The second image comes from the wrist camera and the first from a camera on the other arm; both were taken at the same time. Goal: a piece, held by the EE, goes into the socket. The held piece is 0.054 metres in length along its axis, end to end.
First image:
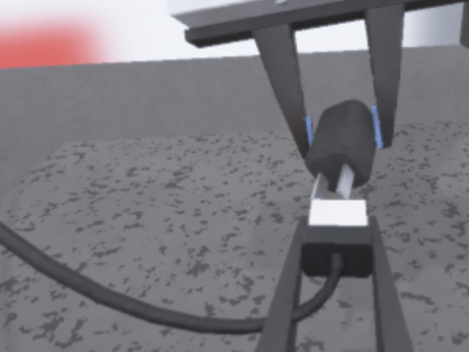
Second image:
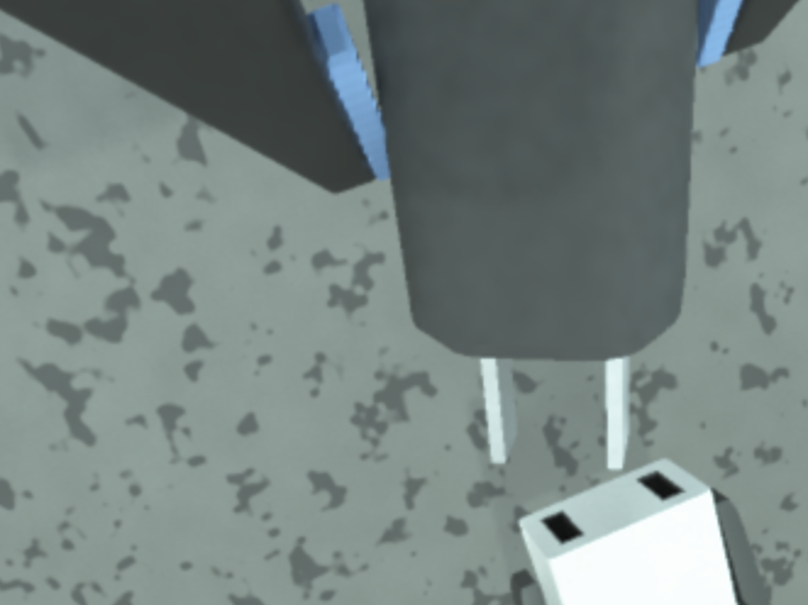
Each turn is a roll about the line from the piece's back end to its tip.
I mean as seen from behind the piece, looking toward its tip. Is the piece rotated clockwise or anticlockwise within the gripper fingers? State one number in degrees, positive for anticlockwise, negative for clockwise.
-22
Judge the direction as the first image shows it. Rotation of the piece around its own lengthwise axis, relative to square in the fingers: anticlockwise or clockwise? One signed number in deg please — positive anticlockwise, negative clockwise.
+22
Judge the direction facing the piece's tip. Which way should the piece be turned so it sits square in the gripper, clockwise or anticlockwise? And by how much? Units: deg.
22 degrees clockwise
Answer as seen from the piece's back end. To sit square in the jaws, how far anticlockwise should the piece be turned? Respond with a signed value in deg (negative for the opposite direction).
+22
